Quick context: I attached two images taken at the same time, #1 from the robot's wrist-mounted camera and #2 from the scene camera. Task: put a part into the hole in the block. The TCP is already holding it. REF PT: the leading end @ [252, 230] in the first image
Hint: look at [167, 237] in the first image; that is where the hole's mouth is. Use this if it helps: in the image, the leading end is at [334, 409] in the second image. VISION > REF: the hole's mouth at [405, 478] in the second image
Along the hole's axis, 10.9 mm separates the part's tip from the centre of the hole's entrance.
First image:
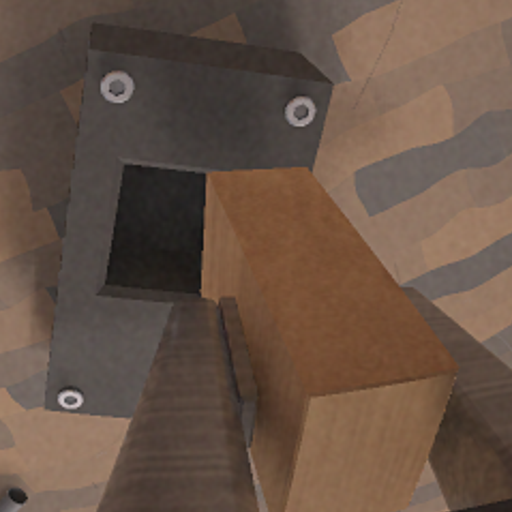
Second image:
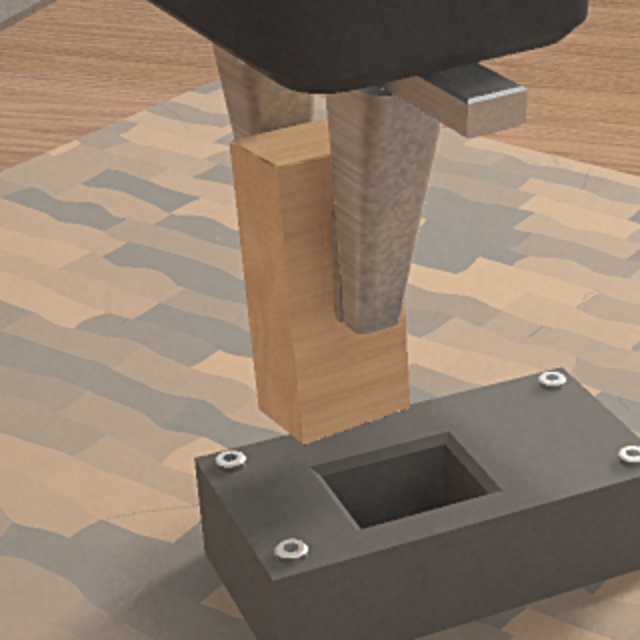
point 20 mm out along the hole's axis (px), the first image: [177, 297]
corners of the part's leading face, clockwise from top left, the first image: [206, 171], [305, 165], [292, 283], [200, 291]
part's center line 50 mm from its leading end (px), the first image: [356, 442]
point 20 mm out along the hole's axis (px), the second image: [402, 387]
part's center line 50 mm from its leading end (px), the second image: [313, 156]
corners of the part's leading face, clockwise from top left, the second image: [258, 410], [363, 376], [410, 408], [303, 446]
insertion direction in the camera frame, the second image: [-0.01, 0.83, 0.55]
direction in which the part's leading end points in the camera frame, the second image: [0.02, 0.86, 0.52]
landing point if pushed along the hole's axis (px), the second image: [337, 458]
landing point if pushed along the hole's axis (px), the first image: [240, 202]

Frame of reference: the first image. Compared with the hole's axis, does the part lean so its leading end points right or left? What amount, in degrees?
left, 3 degrees

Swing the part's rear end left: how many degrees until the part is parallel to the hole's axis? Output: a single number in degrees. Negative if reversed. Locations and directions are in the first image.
3

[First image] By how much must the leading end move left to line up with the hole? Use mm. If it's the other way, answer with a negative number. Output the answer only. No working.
15

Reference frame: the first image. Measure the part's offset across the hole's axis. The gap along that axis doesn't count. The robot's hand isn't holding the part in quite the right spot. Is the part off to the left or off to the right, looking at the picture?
It's off to the right.

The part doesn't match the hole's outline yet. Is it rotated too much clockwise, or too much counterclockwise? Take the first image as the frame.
It's rotated too much counterclockwise.

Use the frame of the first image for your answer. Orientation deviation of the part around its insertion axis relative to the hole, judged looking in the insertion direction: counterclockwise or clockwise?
counterclockwise

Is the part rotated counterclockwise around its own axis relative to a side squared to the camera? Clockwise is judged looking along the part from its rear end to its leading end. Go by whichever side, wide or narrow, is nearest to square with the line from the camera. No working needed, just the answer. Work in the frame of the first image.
no

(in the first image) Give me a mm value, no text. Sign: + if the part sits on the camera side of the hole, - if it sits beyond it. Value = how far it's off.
3

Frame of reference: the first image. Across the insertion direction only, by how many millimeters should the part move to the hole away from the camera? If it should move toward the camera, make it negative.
+3 mm

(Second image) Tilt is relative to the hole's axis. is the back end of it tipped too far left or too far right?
left

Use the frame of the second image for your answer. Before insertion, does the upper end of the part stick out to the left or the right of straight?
left
